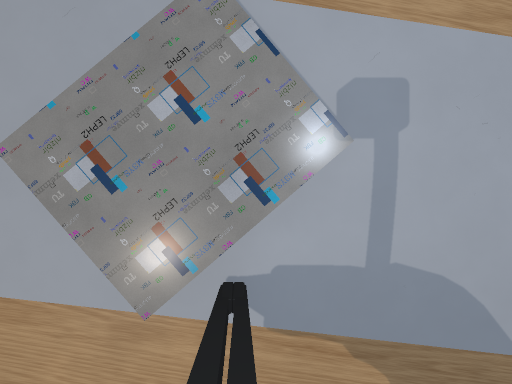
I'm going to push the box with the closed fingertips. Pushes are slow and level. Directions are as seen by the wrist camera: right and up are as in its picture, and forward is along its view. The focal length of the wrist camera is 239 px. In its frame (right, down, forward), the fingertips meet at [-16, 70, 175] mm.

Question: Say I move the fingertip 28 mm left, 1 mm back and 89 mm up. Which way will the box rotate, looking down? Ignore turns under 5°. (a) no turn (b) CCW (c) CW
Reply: a

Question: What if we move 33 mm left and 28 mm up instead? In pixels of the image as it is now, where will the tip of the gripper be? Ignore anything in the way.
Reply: [188, 250]

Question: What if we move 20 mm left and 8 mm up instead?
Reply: [206, 277]

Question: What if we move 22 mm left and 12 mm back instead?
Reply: [199, 295]

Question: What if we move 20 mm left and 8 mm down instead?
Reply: [206, 299]

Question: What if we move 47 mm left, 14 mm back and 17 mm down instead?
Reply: [161, 322]
